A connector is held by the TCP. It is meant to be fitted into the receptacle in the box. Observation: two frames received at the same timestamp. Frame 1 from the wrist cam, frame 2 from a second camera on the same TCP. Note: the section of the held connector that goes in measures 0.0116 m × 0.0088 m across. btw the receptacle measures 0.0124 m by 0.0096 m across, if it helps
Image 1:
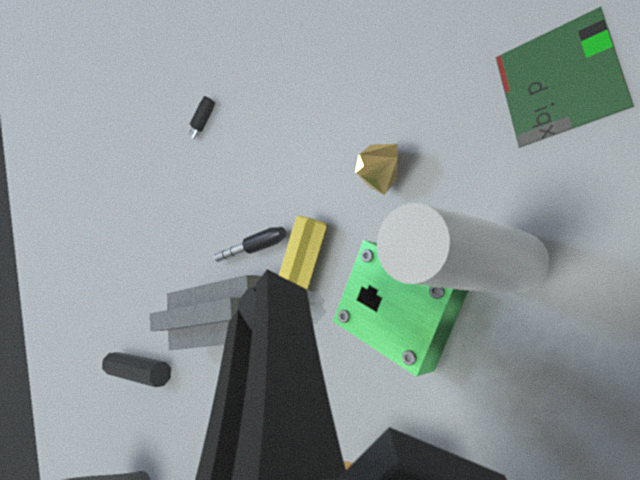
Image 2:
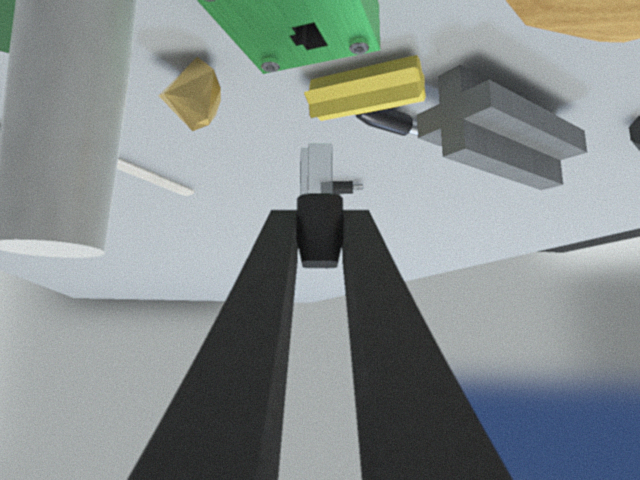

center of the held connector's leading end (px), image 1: x=313, y=306
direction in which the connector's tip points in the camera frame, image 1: [0.62, 0.10, 0.78]
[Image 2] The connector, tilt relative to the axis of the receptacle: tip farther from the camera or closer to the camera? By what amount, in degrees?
farther, 0.7°
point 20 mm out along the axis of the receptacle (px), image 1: x=342, y=299
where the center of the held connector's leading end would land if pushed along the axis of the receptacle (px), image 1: x=366, y=305
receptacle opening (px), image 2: x=310, y=36
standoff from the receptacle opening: 3.68 cm
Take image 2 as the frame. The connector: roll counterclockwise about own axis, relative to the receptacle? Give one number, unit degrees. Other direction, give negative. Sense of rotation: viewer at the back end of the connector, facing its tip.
-20.1
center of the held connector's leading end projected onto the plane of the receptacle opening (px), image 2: x=320, y=35
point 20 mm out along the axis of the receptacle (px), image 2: x=310, y=97
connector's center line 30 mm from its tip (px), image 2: x=319, y=255
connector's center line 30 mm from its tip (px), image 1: x=257, y=309
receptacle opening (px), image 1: x=369, y=299
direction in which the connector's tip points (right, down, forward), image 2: [0.00, -0.97, 0.22]
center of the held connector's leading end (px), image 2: x=320, y=150
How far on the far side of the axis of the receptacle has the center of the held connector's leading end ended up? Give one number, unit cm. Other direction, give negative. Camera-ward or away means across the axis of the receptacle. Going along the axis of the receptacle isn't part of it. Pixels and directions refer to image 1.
0.16
